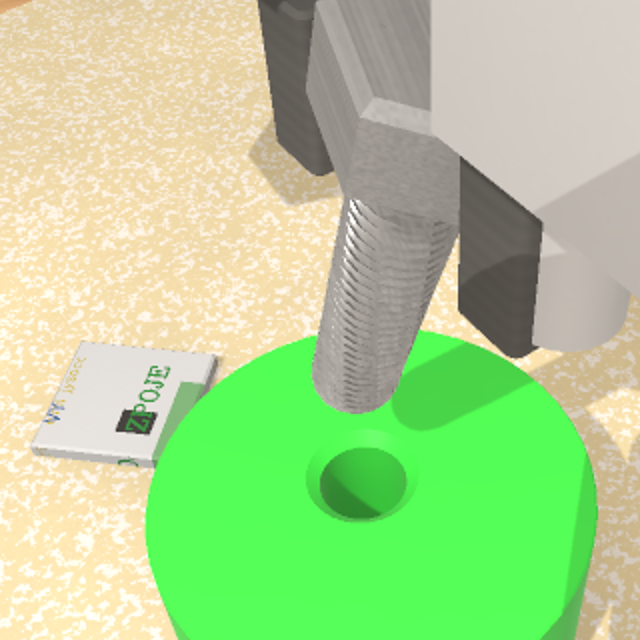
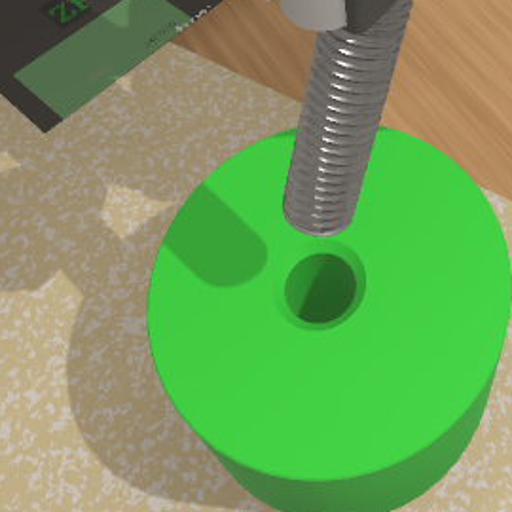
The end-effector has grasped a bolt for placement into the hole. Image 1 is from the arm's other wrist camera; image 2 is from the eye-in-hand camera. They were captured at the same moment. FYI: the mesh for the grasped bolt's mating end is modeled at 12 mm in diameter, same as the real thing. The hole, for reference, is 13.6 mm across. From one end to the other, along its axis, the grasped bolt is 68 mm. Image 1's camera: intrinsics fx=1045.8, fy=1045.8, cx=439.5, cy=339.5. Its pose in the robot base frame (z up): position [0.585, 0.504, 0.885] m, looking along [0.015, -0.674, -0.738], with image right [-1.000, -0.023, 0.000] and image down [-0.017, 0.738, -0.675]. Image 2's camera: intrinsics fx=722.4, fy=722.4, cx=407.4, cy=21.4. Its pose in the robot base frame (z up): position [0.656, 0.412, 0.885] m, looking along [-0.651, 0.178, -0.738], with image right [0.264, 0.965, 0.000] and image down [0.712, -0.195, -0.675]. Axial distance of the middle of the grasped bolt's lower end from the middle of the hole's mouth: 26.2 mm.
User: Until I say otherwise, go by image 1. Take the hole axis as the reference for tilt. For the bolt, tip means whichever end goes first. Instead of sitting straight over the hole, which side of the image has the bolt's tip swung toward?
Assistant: Left

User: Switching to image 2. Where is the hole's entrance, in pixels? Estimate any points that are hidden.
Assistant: (319, 282)

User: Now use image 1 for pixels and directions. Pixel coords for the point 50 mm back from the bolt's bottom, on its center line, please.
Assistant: (416, 165)

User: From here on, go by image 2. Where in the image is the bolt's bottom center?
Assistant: (317, 210)

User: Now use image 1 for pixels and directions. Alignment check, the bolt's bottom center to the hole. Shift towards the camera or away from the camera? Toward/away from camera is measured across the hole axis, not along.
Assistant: Away

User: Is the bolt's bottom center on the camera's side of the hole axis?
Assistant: Yes

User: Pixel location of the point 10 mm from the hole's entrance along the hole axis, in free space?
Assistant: (358, 435)

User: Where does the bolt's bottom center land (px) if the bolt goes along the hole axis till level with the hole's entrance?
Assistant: (365, 486)

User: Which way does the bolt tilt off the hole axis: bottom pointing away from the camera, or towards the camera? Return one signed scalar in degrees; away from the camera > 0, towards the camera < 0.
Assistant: 19

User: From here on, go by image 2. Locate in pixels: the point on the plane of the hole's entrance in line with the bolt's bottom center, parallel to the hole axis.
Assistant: (330, 277)

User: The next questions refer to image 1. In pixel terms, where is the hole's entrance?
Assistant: (362, 474)

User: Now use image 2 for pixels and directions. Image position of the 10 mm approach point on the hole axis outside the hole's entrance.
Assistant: (314, 259)

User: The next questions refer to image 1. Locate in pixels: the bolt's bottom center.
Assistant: (354, 374)
